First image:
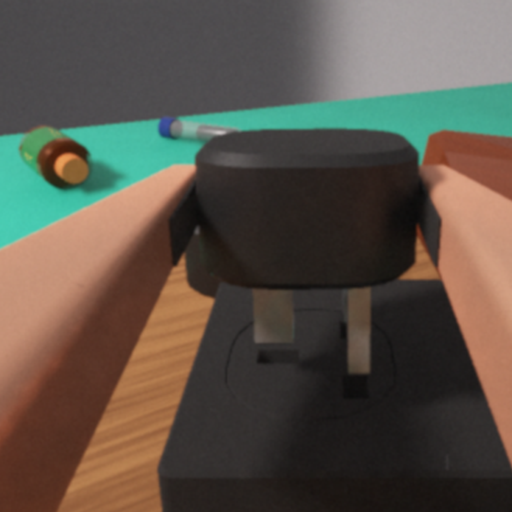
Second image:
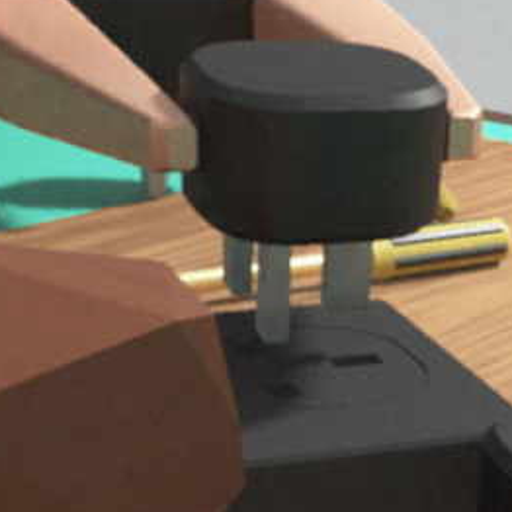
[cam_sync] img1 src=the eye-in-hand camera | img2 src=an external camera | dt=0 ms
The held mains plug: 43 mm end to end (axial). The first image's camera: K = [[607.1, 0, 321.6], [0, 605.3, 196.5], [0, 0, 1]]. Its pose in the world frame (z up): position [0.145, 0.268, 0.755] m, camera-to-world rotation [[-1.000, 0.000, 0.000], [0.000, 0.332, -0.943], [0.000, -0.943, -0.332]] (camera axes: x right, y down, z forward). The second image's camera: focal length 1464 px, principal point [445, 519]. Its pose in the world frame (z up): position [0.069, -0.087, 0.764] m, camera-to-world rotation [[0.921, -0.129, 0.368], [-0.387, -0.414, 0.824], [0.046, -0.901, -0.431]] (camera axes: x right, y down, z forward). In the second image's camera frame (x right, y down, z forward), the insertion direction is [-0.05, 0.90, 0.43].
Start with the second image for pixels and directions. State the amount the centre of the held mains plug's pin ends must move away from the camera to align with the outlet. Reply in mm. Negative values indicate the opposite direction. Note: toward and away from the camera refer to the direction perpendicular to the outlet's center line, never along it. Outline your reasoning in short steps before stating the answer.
The second image: tip at [305, 308], outlet at [315, 364]
The first image: tip at [310, 340], outlet at [311, 356]
Let g be the gap along the axis, d the offset away from the second image's camera, and s the offset to the right in the second image
s ≈ -2.0 mm
In the second image it looks 9.9 mm out along the axis: 0.94 g + 0.34 d = 9.9
In the first image it looks 3.3 mm out along the axis: 0.83 g - 0.53 d + 0.19 s = 3.3
Solving: g = 8.3 mm, d = 6.1 mm
So: -6.1
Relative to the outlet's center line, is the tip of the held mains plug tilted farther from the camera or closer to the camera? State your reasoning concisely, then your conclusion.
If it were straight, the held mains plug would be seen about 72° from end-on
It's seen about 67° from end-on
Its rear end leans 72 - 67 = 5° closer to the camera, so its tip points farther from the camera
So: Farther
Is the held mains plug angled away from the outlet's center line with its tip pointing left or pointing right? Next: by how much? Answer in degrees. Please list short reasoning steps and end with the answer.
Tip at [305, 308]
30 mm back along its center line: [312, 144]
If it were straight, that would be at [305, 140]
The difference has a component of 6.4 px right
At about 5.89 px/mm, that's 6.4 / 5.89 = 1.1 mm
Its rear end leans asin(1.1 / 30) = 2° that way, so its tip points left
So: Left, 2°
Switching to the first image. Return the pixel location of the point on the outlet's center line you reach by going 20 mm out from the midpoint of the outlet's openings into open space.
[310, 277]
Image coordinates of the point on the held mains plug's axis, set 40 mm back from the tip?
[308, 155]
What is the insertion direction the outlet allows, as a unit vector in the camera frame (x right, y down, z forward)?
[0.00, 0.94, 0.33]
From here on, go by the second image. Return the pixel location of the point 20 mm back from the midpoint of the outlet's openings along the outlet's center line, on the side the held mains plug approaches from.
[316, 254]
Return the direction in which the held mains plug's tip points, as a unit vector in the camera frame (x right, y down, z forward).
[-0.09, 0.86, 0.51]
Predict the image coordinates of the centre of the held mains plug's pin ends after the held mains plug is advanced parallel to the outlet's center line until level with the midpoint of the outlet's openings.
[304, 352]
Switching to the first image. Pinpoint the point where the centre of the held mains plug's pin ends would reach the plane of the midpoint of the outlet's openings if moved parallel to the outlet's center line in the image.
[310, 373]
